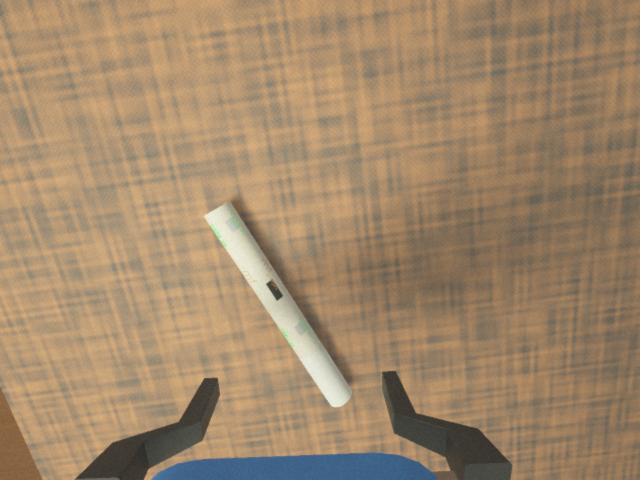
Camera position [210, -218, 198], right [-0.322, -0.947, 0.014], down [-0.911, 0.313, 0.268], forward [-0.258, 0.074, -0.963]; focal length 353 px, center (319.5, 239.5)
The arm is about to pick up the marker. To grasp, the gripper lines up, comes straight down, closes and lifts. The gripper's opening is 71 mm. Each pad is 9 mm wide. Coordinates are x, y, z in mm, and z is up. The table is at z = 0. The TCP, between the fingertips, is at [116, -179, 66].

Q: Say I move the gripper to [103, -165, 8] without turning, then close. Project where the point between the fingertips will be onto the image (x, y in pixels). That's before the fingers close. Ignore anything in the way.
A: [288, 343]

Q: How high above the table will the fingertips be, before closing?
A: 8 mm

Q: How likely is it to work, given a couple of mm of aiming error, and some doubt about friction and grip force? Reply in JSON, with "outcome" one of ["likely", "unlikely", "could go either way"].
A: {"outcome": "could go either way"}

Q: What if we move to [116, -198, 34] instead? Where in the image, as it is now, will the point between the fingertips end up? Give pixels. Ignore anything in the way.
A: [337, 332]

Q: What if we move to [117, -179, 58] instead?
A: [300, 370]

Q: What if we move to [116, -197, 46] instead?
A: [337, 346]

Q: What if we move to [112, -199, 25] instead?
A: [338, 328]
